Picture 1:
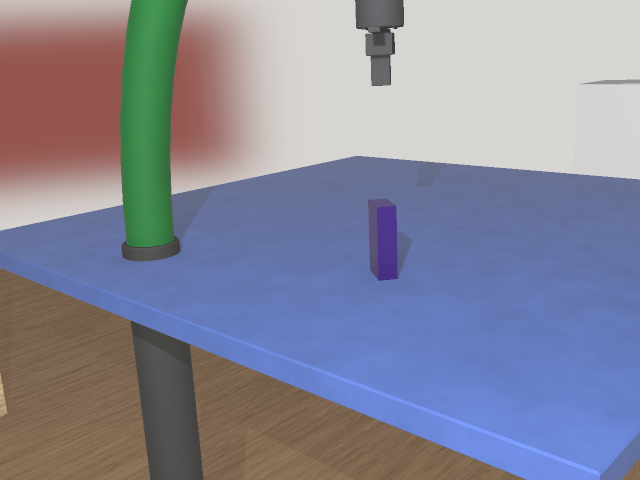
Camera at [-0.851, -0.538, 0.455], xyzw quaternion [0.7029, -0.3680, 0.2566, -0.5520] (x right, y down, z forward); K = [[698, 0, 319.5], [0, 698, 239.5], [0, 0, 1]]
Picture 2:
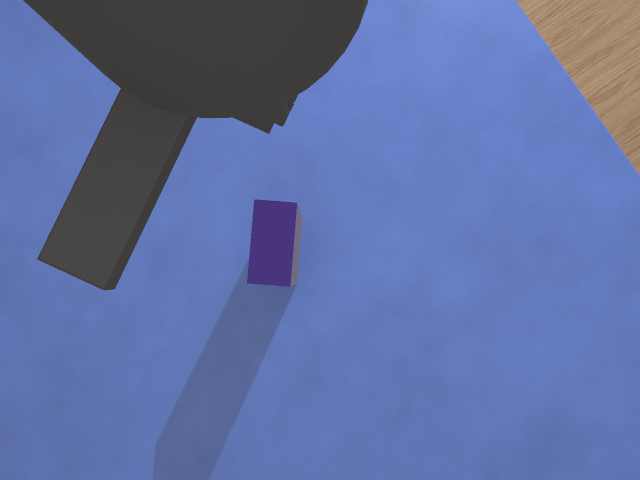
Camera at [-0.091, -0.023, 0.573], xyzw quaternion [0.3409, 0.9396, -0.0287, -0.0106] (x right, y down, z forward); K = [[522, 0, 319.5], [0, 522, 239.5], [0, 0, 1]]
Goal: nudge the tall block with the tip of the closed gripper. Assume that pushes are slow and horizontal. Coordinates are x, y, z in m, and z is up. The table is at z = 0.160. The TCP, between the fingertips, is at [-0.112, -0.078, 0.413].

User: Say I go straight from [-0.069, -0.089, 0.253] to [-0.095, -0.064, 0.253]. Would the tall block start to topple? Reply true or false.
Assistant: true
